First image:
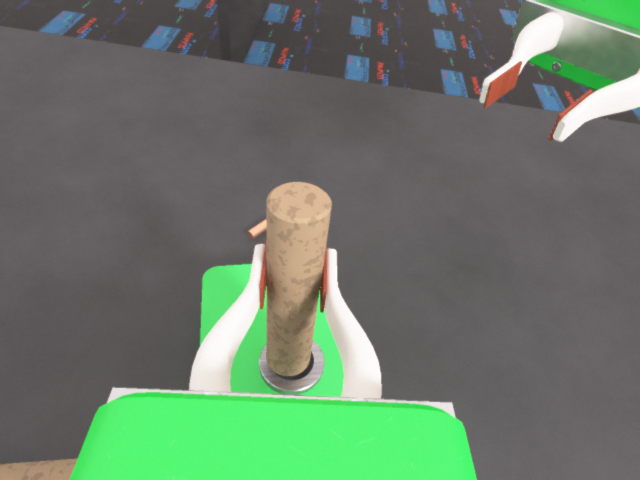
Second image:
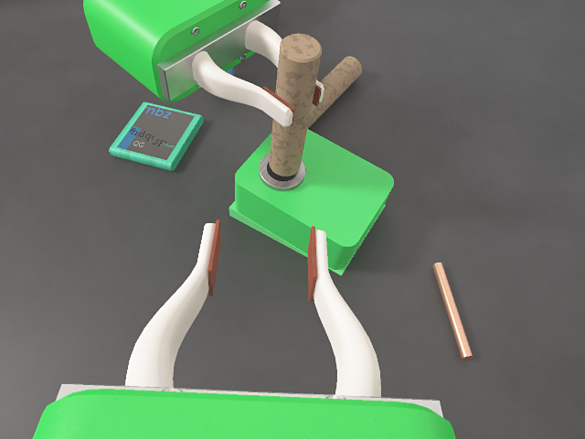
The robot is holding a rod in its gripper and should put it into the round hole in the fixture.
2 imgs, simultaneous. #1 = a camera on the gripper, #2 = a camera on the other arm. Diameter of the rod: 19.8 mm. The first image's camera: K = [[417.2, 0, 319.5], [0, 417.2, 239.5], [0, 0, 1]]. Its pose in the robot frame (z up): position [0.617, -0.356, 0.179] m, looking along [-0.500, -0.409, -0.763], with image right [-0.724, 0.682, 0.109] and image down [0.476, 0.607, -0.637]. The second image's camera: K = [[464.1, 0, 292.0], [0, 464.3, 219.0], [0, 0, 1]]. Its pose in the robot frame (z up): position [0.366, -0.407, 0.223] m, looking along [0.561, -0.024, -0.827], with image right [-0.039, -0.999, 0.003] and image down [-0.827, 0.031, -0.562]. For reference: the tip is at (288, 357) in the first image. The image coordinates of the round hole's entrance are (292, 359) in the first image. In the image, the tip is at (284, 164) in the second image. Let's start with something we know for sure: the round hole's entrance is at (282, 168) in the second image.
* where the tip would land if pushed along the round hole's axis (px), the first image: (288, 359)
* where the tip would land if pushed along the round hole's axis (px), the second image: (284, 166)
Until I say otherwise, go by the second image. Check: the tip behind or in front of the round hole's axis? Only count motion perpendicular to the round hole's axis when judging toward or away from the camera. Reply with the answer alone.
behind
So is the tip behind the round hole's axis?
yes
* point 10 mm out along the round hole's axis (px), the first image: (293, 347)
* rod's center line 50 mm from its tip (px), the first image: (293, 285)
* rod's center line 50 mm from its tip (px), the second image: (292, 108)
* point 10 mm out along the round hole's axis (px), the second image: (283, 158)
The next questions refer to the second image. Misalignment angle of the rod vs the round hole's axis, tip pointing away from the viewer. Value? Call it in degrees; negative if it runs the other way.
0
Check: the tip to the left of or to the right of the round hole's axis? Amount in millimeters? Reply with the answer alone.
right, 1.1 mm
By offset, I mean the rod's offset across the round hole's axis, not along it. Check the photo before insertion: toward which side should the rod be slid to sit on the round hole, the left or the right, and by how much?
The left, 1.1 mm
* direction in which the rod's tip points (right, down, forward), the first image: [-0.09, 0.72, 0.69]
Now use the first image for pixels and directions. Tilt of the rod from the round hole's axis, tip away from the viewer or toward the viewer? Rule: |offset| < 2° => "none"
none
